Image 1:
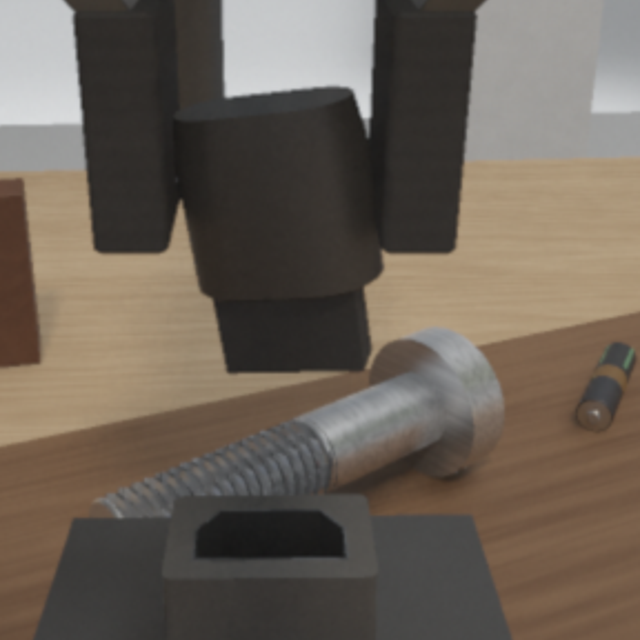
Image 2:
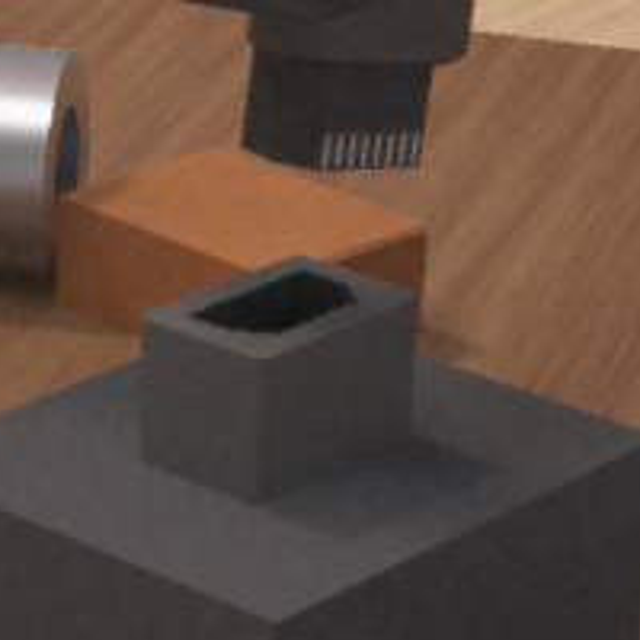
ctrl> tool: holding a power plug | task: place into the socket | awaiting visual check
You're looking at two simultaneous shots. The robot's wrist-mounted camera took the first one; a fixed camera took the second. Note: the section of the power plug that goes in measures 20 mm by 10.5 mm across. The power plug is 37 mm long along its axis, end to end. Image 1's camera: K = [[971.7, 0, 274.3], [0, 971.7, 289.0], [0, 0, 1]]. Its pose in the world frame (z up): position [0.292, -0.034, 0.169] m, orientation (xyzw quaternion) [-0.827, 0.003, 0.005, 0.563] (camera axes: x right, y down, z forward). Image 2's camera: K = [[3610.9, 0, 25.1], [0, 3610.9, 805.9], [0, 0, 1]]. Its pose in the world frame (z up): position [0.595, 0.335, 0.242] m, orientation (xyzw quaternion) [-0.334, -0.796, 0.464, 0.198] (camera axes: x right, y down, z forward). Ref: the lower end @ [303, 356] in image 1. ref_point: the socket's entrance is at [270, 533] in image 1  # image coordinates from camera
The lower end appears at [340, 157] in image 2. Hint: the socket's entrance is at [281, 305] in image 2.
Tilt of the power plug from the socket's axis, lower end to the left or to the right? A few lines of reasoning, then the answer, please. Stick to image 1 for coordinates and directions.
Lower end at [303, 356]
30 mm back along its center line: [270, 154]
If it were straight, that would be at [303, 151]
The difference has a component of 32.7 px to the left
At about 7.55 px/mm, that's 32.7 / 7.55 = 4.3 mm
Its rear end leans asin(4.3 / 30) = 8° that way, so its lower end points to the right
Answer: right
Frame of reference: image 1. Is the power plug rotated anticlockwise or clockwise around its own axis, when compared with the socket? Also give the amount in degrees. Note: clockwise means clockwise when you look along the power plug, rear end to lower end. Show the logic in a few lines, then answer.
Across its lower end, its midline runs from [237, 358] to [371, 355]
Matched to the socket, that would run from [234, 366] to [372, 346]
So it's rolled about 15° clockwise
Answer: 15° clockwise
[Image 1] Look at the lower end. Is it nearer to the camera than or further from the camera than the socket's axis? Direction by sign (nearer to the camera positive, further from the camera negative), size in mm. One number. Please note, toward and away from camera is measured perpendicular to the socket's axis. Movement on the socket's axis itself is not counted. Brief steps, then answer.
Image 1: lower end at [303, 356], socket at [270, 533]
Image 2: lower end at [340, 157], socket at [281, 305]
Let g be the gap along the axis, d the offset away from image 1's camera, and s the offset to the right in image 1
s ≈ 4.8 mm
In image 1 it looks 24.6 mm out along the axis: 0.81 g + 0.58 d - 0.01 s = 24.6
In image 2 it looks 16.4 mm out along the axis: 0.93 g - 0.24 d - 0.28 s = 16.4
Solving: g = 22.1 mm, d = 11.7 mm
Answer: -11.7
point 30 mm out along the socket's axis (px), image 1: [267, 339]
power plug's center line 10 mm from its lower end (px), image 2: [353, 68]
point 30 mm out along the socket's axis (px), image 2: [292, 54]
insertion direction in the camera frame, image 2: [-0.01, 0.87, 0.49]
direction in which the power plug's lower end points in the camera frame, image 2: [-0.11, 0.91, 0.40]
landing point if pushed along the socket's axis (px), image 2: [330, 343]
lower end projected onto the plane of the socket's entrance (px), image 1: [303, 487]
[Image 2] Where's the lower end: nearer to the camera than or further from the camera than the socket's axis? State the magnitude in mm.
11.2 mm nearer
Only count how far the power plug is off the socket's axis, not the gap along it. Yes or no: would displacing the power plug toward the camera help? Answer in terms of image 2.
No
